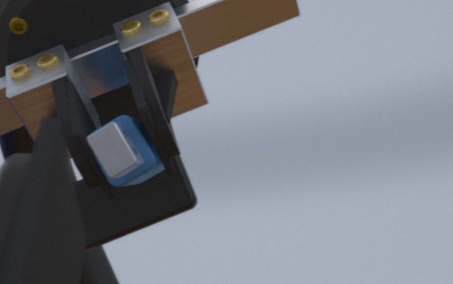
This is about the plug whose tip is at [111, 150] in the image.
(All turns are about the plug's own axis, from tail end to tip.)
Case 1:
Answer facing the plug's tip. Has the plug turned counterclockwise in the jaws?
Yes
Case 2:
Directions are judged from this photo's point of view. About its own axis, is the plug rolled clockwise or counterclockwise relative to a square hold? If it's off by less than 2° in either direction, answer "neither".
Counterclockwise
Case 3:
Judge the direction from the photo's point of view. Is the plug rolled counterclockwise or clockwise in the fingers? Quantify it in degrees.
Counterclockwise, 9°
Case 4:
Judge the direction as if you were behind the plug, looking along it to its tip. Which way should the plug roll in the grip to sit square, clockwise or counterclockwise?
Counterclockwise
